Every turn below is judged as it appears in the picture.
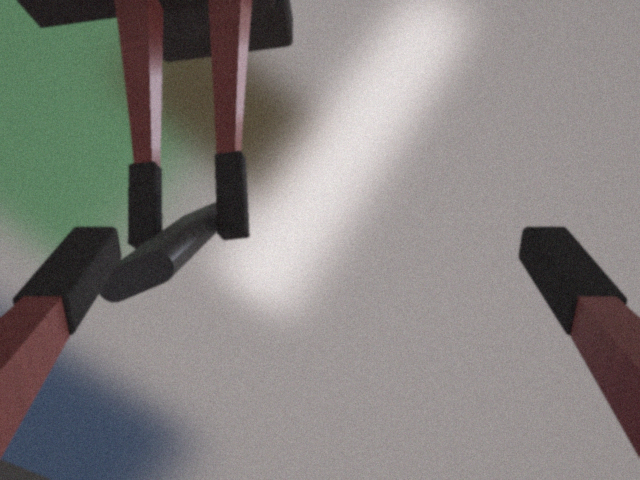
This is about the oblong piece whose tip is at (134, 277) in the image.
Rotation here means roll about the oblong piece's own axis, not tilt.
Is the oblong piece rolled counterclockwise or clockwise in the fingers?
counterclockwise

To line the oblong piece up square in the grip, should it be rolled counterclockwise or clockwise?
clockwise
